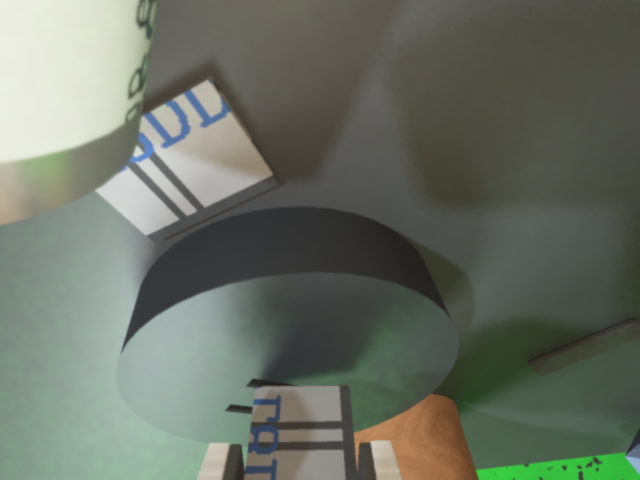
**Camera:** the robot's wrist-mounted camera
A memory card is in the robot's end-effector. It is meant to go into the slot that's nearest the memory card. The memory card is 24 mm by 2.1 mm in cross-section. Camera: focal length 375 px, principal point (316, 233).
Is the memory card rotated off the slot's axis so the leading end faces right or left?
right
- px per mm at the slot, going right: 3.8
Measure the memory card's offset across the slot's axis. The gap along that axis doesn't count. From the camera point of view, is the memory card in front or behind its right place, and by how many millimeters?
In front, 3.5 mm
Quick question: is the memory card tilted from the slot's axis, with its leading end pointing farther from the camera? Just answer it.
yes
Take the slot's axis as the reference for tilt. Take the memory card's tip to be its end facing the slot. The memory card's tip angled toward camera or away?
away
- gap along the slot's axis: 1.5 mm
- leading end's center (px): (302, 387)
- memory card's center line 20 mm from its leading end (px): (301, 474)
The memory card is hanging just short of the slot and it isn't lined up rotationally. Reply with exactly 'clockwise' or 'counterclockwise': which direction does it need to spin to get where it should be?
clockwise
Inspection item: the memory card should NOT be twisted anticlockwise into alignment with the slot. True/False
True
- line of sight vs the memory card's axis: 60°
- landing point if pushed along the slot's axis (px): (302, 382)
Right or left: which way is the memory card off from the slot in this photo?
It's off to the right.
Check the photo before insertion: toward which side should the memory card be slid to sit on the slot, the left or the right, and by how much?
The left, 2.0 mm
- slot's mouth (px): (295, 389)
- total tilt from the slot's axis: 8°
